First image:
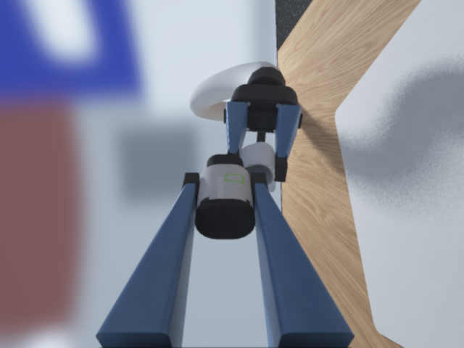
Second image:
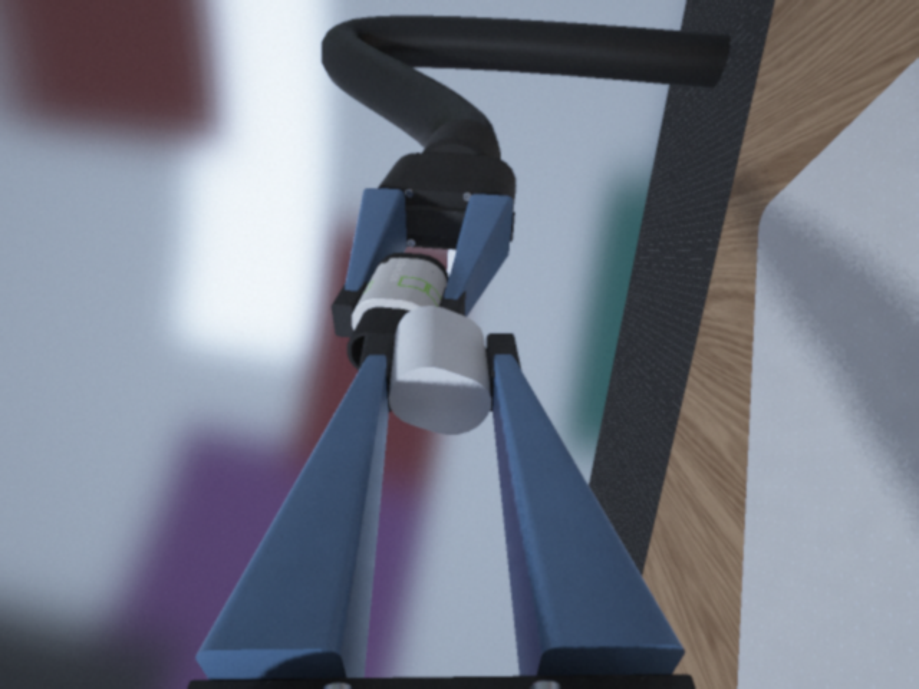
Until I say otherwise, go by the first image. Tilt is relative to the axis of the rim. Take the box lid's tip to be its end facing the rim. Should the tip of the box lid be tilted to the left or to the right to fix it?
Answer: The tip should be tilted to the right.
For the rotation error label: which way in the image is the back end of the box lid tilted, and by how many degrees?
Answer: Right, 9°
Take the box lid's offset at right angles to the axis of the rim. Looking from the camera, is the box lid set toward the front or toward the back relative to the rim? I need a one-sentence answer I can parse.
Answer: It is set toward the back.
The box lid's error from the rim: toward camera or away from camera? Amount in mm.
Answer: Away from camera, 15 mm.
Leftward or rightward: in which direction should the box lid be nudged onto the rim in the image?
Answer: Leftward
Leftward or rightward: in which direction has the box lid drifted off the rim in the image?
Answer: Rightward
